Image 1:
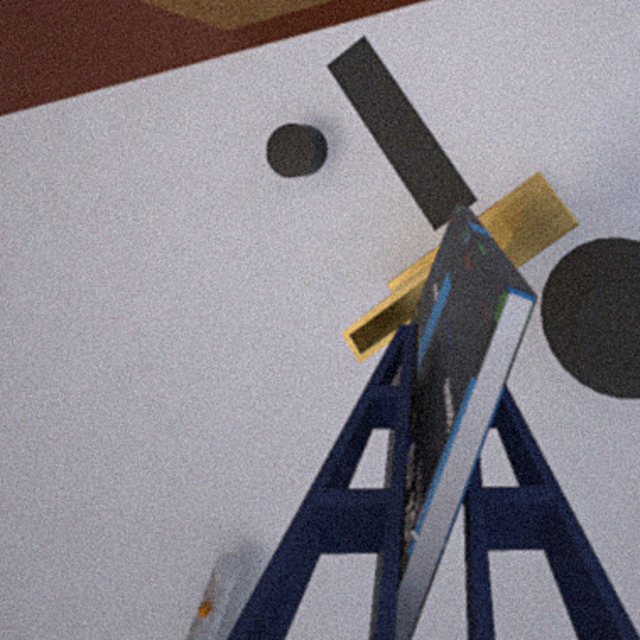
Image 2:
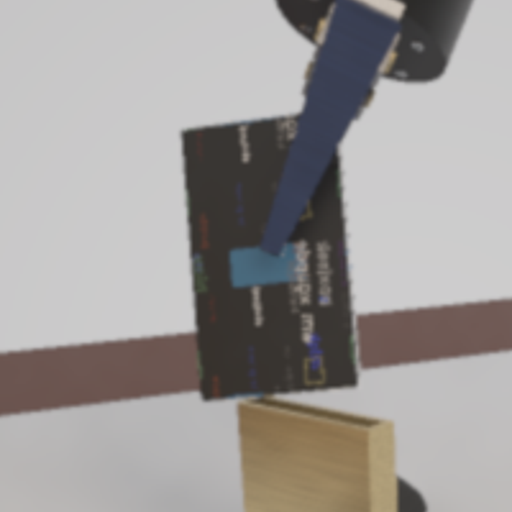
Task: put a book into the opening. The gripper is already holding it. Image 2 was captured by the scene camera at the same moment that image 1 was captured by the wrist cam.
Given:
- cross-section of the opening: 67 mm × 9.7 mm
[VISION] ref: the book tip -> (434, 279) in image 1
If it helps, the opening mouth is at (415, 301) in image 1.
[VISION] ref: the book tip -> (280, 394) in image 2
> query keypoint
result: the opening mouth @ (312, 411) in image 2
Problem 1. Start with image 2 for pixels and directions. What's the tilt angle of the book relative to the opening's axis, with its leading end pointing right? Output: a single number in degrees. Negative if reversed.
1
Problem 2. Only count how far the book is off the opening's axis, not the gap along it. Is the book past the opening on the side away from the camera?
Yes
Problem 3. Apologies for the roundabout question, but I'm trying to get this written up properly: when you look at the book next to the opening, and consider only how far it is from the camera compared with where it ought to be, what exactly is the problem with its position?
It's too far from the camera
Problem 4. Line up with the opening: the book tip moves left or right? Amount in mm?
right, 11.9 mm
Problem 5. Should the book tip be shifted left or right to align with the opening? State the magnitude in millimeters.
right, 11.9 mm
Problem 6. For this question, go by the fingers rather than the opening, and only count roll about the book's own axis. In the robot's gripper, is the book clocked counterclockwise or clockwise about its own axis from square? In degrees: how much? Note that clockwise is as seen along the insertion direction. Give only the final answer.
clockwise, 20°
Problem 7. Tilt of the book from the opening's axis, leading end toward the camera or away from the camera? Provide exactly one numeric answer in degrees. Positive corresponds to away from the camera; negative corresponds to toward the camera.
-18
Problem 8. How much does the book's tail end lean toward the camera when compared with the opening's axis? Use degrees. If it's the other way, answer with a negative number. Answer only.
-18
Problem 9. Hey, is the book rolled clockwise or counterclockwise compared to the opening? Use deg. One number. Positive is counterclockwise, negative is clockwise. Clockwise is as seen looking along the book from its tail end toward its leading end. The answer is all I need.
32
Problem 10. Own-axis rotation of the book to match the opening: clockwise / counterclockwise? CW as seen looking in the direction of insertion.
clockwise
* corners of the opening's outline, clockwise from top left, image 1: (348, 334), (471, 245), (485, 265), (360, 354)
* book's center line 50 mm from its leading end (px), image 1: (439, 329)
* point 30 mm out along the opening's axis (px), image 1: (388, 328)
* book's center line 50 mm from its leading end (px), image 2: (271, 269)
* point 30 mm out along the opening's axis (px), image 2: (308, 335)
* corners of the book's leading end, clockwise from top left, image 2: (203, 402), (357, 387), (359, 387), (206, 402)
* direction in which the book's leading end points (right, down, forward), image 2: [0.08, 1.00, -0.05]
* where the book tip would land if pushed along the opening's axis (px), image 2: (281, 407)
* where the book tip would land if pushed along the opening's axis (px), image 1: (437, 276)
